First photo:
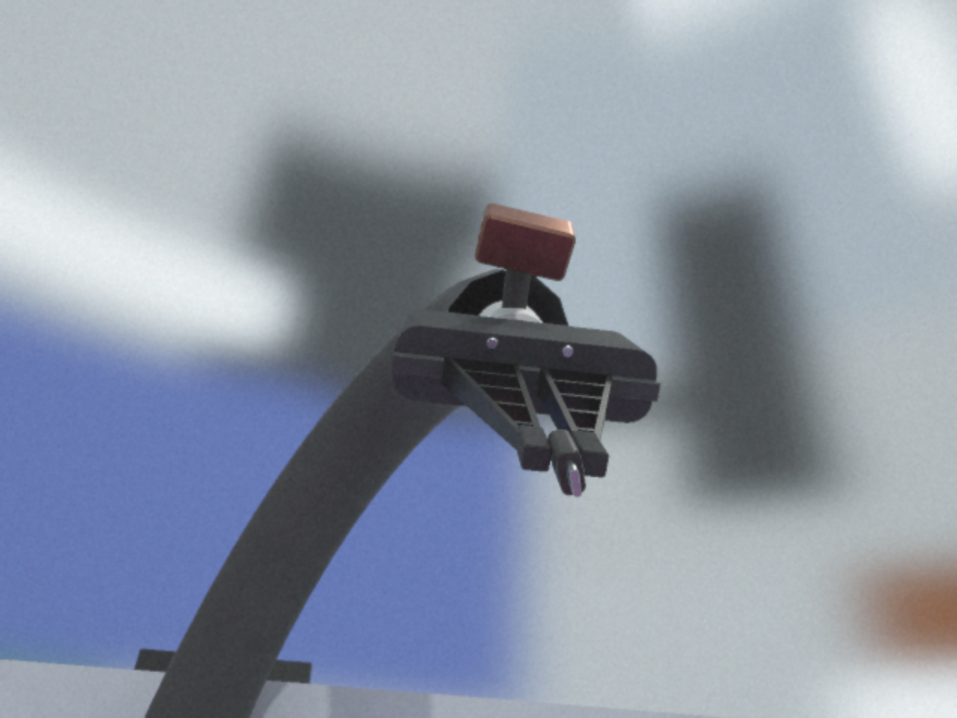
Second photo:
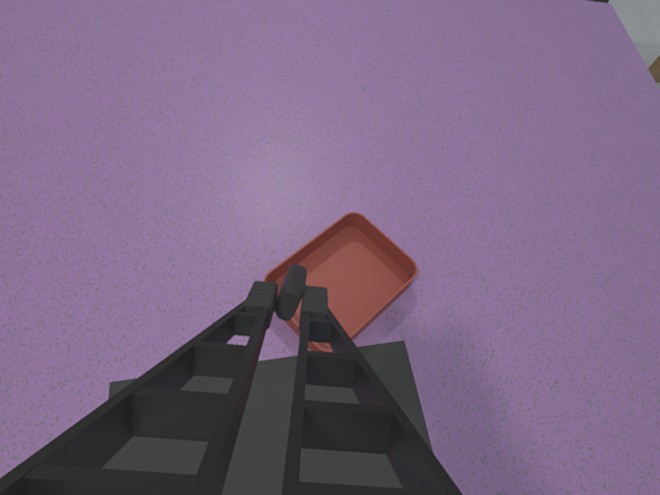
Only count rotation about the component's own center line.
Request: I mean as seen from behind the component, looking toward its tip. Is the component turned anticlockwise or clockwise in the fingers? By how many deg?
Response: Clockwise, 17°
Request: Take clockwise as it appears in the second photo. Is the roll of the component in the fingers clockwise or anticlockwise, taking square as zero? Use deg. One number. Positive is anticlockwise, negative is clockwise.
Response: -17
